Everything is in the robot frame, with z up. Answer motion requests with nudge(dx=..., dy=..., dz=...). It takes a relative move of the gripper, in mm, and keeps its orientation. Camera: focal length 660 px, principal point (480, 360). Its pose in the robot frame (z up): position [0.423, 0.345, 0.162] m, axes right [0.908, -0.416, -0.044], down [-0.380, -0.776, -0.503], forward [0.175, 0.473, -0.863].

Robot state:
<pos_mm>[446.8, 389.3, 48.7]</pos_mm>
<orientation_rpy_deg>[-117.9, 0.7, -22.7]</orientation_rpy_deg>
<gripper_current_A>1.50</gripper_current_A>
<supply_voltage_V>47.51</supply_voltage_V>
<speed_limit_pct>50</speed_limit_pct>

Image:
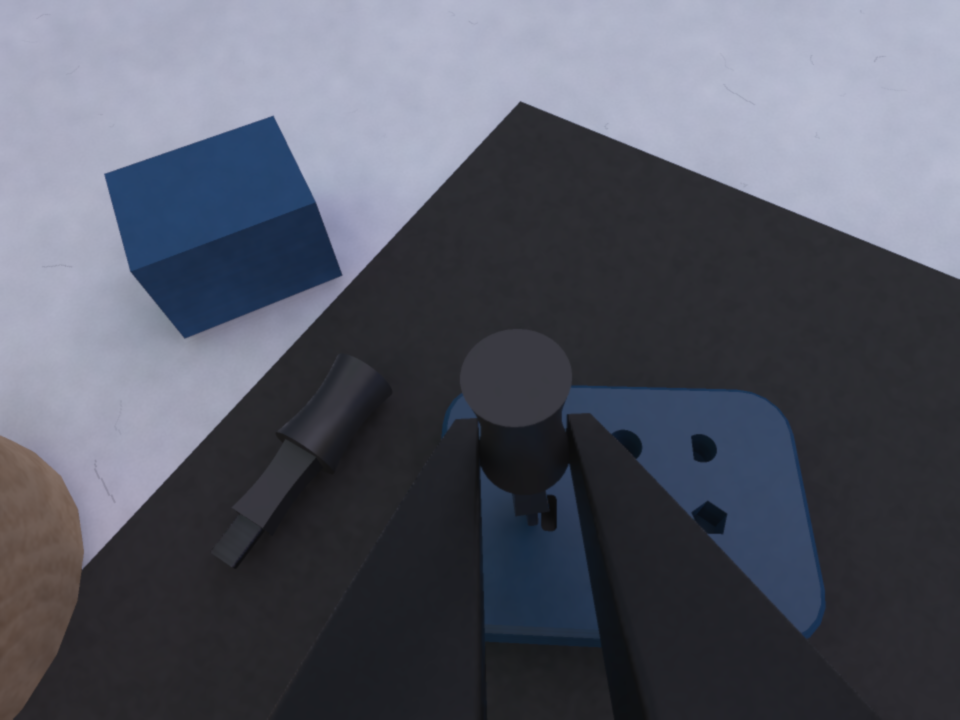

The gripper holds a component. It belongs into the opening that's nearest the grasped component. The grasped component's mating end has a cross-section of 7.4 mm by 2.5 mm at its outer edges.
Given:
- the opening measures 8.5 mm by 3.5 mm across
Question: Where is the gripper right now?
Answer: [446.8, 389.3, 48.7]
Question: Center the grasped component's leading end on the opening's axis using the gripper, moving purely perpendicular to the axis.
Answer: nudge(dx=3.6, dy=-1.9, dz=0.0)
